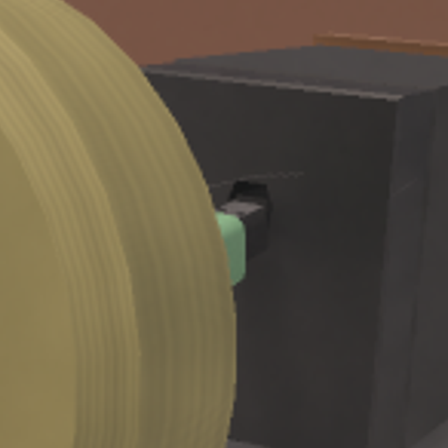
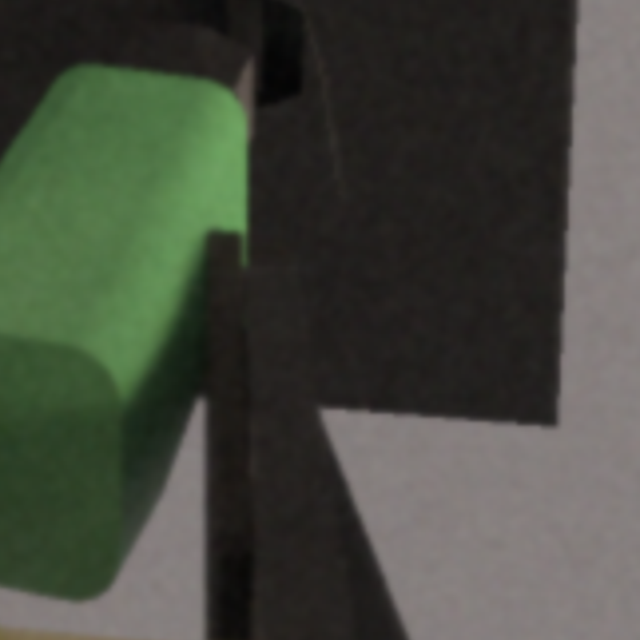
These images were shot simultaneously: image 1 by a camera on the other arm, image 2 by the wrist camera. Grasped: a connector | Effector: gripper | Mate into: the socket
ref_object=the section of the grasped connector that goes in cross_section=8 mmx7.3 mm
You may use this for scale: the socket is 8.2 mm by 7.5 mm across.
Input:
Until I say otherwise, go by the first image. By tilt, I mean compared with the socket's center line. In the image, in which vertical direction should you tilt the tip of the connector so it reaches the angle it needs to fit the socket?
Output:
Down
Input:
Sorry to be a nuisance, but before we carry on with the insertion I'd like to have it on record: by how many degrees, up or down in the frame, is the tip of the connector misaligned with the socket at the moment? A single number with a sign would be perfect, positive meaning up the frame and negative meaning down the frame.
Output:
+6°
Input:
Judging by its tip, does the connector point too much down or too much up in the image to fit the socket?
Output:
up
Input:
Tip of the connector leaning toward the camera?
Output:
Yes
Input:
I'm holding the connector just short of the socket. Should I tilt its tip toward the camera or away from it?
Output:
Away from the camera.
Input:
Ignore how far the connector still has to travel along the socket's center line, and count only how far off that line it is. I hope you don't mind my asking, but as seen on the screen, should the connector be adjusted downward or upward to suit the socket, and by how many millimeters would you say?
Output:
Upward, 3.1 mm
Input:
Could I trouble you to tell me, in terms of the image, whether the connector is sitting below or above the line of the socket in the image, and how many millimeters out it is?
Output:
Below, 3.1 mm
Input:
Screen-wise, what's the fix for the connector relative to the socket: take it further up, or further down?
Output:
Take it further up on the screen.
